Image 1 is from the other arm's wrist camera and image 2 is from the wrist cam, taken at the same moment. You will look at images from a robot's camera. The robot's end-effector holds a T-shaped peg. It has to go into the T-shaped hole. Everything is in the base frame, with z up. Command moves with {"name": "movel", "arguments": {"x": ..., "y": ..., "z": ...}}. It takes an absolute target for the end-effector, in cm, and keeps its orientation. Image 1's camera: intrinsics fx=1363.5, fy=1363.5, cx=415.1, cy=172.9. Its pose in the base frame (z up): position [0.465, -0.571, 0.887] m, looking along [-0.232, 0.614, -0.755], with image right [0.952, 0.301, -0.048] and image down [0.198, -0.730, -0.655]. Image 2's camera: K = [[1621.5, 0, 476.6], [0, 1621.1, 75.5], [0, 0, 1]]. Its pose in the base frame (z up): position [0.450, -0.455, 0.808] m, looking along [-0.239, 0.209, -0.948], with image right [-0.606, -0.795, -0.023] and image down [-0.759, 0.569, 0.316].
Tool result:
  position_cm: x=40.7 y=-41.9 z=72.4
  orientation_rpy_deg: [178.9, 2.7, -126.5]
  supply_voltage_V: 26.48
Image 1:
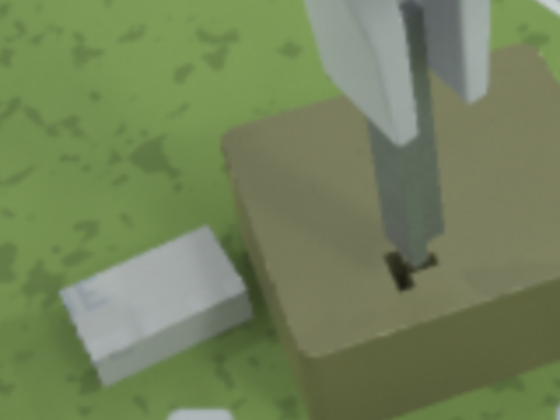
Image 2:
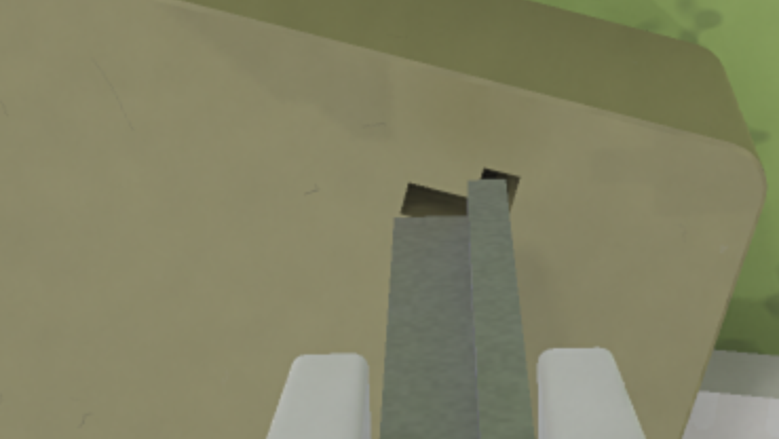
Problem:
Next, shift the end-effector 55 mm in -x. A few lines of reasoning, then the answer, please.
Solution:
Now at x=40.7 y=-41.9 z=72.4
Move by x=-5.5 y=0.0 z=0.0
x: 40.7 - 5.5 = 35.2
y: -41.9 + 0.0 = -41.9
z: 72.4 + 0.0 = 72.4
=> {"name": "movel", "arguments": {"x": 35.2, "y": -41.9, "z": 72.4}}
